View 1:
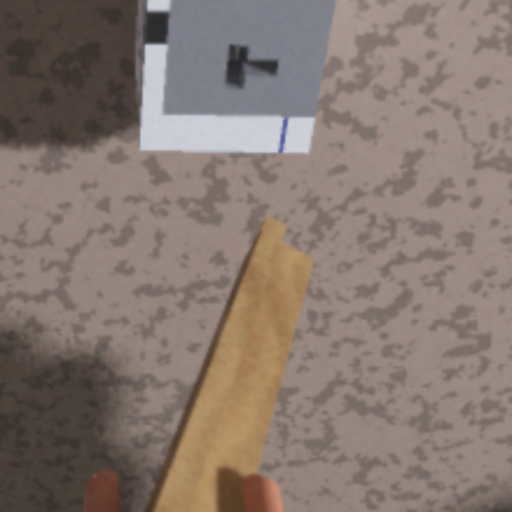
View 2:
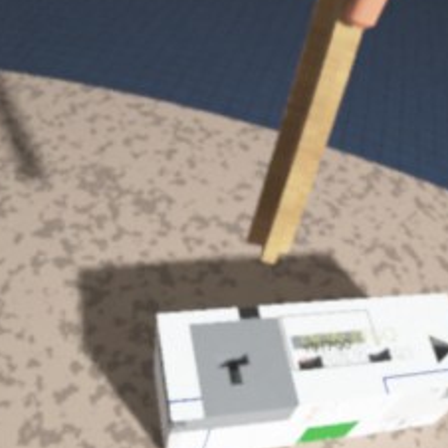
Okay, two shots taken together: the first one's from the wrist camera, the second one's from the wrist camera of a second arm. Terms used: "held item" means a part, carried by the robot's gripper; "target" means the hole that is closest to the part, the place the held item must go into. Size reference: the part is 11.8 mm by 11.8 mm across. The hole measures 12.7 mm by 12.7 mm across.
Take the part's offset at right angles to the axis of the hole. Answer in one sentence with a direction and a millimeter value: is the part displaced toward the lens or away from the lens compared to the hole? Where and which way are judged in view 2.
It is displaced 2 mm away from the lens.
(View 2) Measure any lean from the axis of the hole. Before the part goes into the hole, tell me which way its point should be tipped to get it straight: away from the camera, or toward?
Away
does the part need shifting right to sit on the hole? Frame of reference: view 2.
yes
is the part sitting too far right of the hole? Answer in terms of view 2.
no
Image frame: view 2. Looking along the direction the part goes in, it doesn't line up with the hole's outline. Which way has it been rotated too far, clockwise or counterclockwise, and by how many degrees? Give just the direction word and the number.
clockwise 17
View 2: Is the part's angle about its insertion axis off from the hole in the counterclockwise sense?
No.
